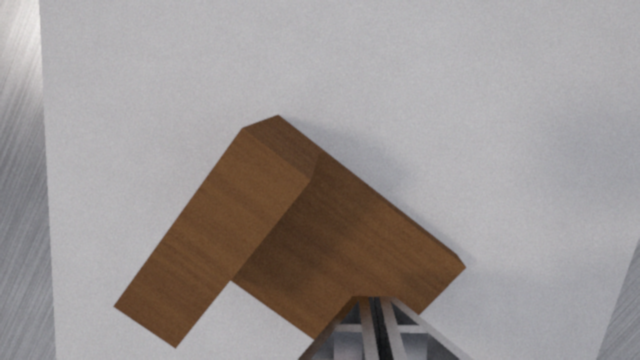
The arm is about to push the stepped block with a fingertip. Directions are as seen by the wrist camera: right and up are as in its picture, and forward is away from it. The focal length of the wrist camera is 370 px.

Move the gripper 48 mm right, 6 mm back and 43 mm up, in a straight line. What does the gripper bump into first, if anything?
Nothing

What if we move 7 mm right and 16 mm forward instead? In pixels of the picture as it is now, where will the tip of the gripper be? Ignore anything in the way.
[386, 296]
